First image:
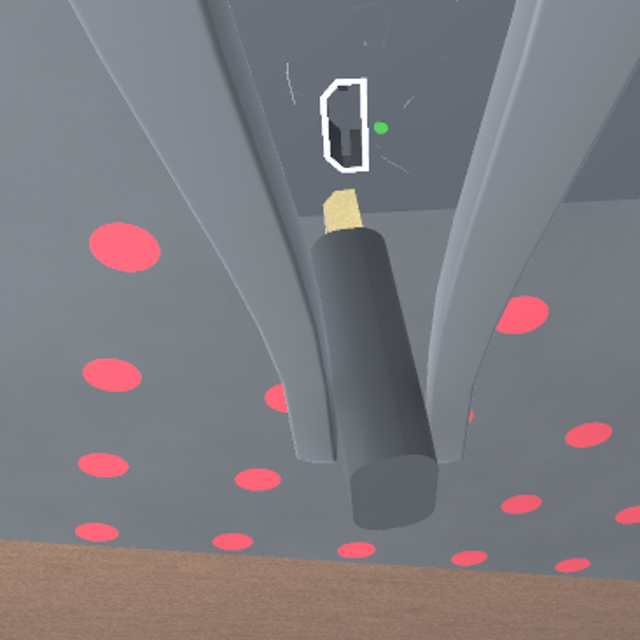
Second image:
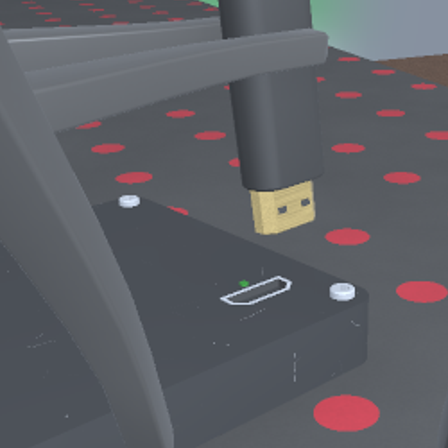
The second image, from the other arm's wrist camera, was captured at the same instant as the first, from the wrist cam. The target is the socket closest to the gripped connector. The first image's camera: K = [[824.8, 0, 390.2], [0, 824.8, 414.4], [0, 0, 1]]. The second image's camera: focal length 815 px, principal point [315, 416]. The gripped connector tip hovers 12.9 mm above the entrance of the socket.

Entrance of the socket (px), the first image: [345, 128]
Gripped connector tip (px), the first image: [340, 227]
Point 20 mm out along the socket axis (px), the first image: [351, 224]
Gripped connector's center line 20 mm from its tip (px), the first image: [361, 332]
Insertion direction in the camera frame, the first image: [-0.08, -0.83, 0.55]
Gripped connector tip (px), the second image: [288, 225]
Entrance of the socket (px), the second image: [259, 291]
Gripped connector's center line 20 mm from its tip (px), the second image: [277, 123]
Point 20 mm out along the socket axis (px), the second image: [254, 197]
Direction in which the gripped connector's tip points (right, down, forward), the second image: [0.09, 0.86, 0.50]
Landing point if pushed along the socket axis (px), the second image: [290, 284]
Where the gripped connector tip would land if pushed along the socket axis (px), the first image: [337, 168]

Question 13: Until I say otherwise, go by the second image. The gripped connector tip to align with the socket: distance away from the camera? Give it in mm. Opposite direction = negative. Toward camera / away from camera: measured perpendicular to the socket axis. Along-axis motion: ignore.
-3.4

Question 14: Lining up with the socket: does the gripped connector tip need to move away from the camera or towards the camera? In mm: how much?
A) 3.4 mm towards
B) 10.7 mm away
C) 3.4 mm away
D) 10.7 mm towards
A

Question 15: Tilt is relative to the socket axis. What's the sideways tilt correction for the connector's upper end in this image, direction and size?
Right, 4°

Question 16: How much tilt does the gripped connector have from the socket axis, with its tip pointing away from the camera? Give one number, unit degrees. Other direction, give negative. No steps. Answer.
-4

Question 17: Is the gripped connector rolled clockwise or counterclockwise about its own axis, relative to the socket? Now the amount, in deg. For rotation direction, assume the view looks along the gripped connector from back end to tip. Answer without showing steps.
0°
